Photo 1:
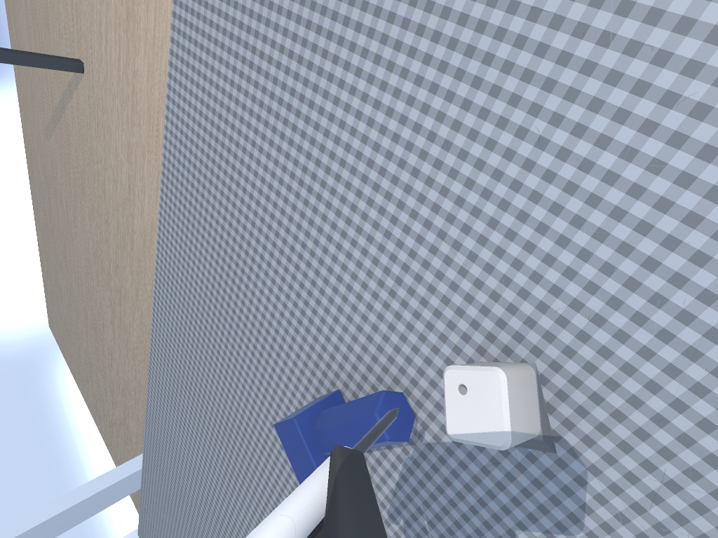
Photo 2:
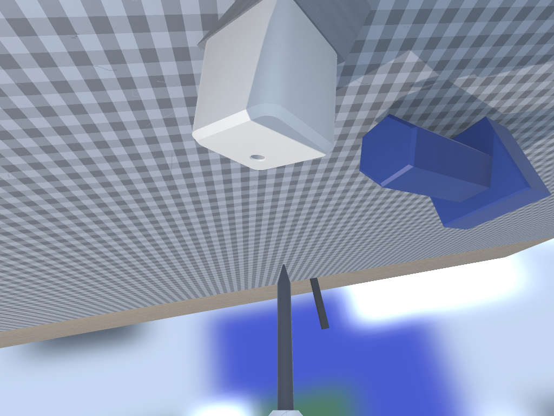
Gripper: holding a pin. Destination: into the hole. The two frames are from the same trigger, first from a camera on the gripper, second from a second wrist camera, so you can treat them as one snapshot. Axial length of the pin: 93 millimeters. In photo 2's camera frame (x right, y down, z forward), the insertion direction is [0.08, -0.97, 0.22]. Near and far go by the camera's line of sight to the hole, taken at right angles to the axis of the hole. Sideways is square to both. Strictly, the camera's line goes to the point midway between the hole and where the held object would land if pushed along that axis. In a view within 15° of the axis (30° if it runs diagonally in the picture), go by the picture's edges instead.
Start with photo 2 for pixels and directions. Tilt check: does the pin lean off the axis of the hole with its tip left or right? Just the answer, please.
left

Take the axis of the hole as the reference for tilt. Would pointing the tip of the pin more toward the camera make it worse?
No

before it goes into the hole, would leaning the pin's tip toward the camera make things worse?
no

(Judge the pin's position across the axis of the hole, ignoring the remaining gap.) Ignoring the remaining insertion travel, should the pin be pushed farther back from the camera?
No.
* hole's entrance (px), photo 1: (462, 389)
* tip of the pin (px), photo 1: (398, 408)
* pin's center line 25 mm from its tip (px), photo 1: (366, 442)
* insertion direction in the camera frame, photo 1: [0.71, 0.13, 0.69]
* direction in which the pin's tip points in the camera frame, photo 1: [0.50, -0.13, 0.86]
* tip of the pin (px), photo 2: (283, 264)
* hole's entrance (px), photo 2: (257, 158)
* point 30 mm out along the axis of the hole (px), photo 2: (247, 262)
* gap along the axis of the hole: 29.5 mm
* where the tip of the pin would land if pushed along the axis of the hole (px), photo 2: (290, 165)
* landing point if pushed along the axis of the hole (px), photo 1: (442, 400)

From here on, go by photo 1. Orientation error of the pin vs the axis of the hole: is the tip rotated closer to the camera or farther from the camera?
farther

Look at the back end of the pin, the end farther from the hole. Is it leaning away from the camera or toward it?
Toward it

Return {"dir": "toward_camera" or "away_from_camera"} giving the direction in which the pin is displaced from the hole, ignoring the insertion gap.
{"dir": "away_from_camera"}

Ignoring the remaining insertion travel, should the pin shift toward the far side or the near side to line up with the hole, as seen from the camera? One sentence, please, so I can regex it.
It should shift toward the near side.
